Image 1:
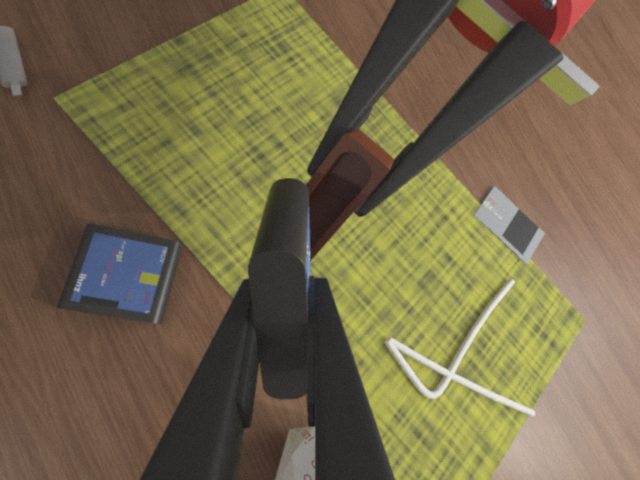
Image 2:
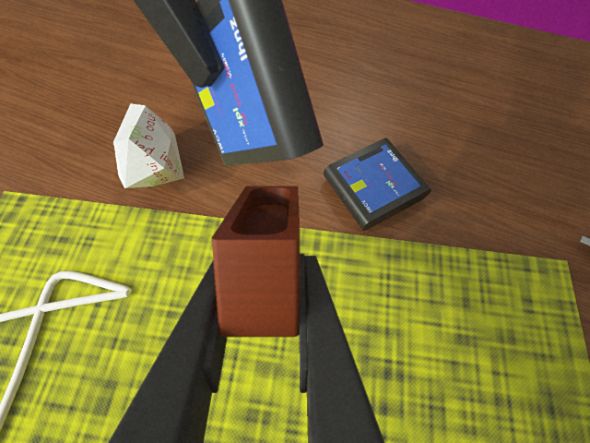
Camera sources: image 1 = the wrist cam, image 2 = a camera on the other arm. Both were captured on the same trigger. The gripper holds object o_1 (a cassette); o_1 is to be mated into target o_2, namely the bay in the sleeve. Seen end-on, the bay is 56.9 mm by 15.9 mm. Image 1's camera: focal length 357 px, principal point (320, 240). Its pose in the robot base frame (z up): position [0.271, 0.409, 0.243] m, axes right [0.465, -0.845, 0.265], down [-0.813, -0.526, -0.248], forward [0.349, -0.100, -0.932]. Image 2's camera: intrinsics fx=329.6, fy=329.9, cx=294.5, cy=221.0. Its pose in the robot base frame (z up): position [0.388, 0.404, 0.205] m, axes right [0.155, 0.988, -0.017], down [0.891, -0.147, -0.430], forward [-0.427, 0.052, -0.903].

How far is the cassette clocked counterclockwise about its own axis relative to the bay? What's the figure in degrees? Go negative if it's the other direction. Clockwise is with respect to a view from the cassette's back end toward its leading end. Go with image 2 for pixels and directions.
36.8
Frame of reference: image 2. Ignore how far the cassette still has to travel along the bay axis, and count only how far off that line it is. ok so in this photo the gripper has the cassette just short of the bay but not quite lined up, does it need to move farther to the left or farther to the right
farther to the left
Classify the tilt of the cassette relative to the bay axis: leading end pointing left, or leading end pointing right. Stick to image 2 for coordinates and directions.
Right
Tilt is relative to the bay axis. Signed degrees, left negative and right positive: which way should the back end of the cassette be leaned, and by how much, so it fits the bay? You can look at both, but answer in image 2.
+18.0°
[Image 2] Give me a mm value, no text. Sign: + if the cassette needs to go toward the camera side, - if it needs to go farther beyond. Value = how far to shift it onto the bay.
13
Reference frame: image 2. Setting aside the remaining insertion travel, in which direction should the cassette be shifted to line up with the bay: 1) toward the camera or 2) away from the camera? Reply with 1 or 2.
1
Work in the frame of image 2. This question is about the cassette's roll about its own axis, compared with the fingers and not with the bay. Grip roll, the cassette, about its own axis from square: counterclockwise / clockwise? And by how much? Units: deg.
0.0°
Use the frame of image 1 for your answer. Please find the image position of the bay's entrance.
(319, 210)
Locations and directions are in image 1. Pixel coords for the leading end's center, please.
(291, 244)
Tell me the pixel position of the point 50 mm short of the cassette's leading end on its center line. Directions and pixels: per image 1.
(281, 335)
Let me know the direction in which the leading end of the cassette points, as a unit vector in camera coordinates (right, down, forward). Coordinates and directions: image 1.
[-0.01, -0.50, 0.87]
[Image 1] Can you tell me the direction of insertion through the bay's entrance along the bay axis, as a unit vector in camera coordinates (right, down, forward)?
[0.25, -0.34, 0.91]
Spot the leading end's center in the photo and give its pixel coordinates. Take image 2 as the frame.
(266, 156)
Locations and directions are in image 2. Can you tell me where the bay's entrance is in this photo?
(265, 205)
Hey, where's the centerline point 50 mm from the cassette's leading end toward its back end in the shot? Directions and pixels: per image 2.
(213, 4)
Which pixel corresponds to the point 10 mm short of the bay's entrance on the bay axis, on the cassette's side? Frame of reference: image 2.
(264, 176)
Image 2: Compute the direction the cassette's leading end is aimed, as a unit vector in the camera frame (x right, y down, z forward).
[0.31, 0.89, 0.33]
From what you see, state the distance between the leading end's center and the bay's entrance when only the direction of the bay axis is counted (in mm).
15 mm
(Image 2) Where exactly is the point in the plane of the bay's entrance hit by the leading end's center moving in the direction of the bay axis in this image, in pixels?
(267, 196)
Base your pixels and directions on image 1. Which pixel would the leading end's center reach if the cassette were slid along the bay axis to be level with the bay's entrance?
(302, 232)
